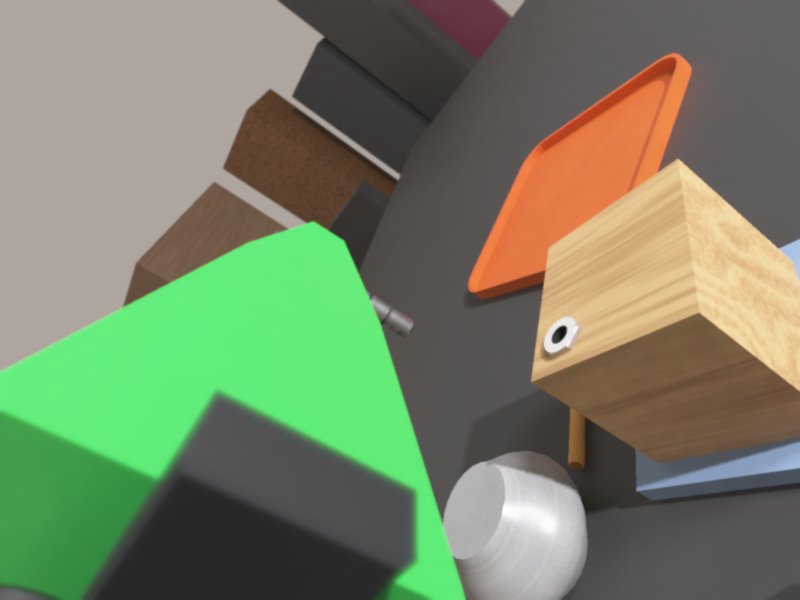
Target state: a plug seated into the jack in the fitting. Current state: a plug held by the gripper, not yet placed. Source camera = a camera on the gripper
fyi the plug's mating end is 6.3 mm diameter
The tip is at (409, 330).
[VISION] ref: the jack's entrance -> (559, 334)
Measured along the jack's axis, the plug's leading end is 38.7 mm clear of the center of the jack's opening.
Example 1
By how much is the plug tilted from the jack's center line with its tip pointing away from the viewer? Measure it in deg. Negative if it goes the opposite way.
0.2

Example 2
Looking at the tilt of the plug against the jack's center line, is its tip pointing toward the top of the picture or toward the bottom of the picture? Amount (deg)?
down, 0.9°

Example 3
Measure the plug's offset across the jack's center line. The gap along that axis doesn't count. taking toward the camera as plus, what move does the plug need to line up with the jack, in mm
+10.6 mm

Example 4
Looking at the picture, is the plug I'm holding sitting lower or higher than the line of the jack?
lower

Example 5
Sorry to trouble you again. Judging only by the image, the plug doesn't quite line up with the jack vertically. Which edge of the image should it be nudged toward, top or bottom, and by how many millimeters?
Top, 24.8 mm

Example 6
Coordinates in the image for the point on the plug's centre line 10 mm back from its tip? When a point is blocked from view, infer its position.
(384, 313)

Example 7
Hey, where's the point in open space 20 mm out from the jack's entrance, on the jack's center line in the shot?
(511, 301)

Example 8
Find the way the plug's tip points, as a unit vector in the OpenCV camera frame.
[0.81, 0.53, 0.26]

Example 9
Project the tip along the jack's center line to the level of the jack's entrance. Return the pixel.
(502, 387)

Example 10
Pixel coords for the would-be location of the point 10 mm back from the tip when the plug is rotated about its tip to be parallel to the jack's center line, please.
(383, 314)

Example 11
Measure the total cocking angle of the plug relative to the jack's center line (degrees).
0.9°
